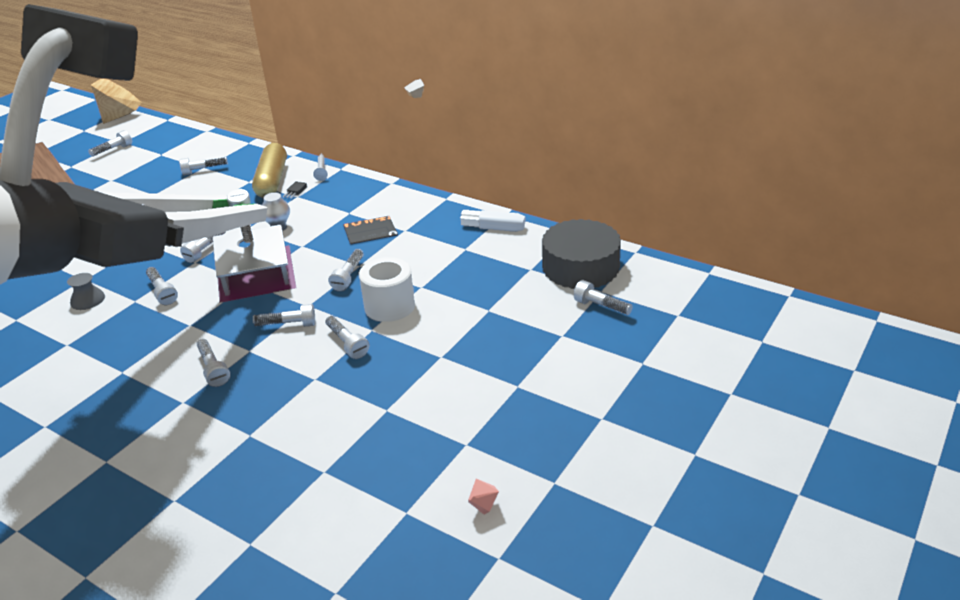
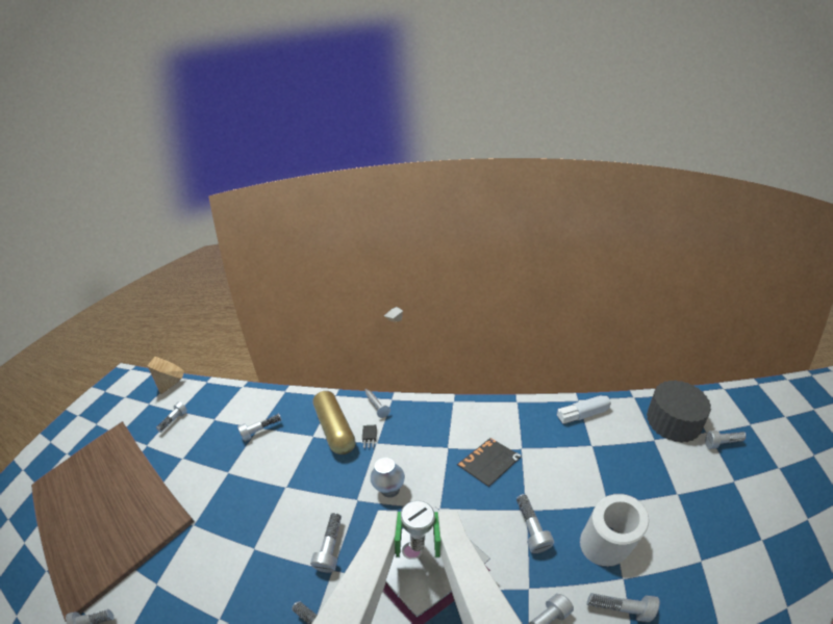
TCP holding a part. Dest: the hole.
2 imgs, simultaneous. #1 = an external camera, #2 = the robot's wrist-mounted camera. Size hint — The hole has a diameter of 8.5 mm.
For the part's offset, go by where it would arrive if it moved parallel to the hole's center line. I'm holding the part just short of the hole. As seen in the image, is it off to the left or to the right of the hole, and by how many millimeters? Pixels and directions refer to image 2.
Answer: To the right, 2.9 mm
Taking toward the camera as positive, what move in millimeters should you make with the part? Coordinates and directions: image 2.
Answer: 2.4 mm
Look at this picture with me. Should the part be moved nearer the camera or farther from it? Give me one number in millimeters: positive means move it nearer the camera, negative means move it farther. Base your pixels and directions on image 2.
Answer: +2.4 mm
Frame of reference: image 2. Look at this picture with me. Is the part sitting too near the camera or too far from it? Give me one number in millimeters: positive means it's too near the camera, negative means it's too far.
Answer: -2.4 mm
